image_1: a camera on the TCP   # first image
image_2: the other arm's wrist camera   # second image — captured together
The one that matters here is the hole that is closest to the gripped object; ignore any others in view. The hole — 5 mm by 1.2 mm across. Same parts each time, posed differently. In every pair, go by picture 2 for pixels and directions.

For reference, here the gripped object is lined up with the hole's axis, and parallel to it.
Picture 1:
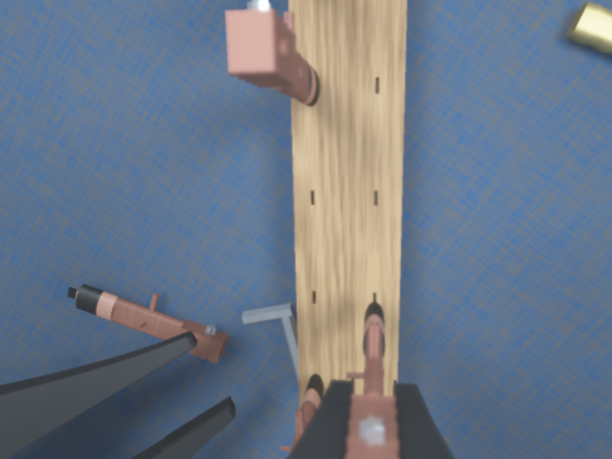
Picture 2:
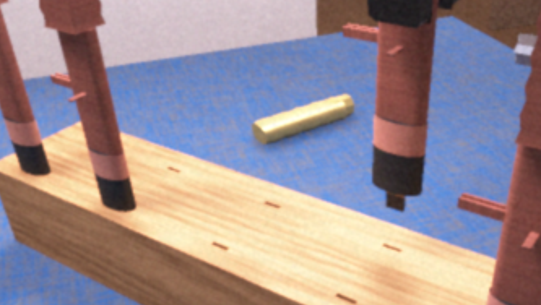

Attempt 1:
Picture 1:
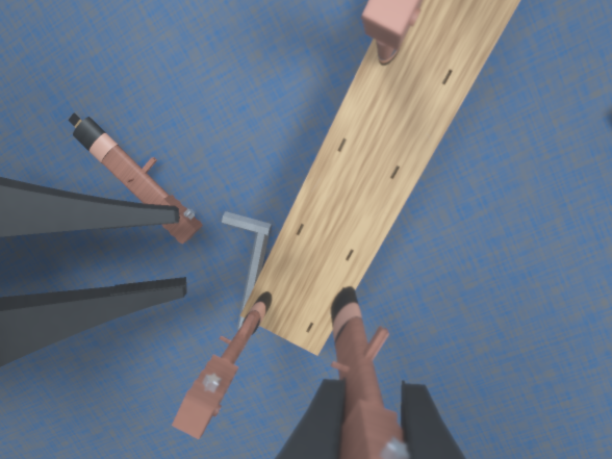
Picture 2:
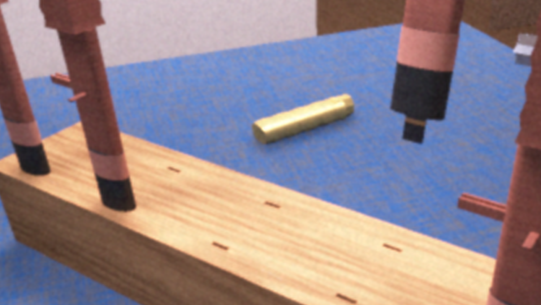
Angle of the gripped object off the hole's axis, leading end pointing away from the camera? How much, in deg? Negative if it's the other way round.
-11
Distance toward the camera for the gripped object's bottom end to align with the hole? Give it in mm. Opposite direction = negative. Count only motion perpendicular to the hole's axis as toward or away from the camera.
-0.3
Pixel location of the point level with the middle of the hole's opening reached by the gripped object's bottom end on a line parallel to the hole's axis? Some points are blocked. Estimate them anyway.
[403, 249]
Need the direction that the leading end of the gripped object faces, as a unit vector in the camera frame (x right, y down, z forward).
[-0.08, 0.90, 0.43]
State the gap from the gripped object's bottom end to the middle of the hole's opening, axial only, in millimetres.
29.3 mm
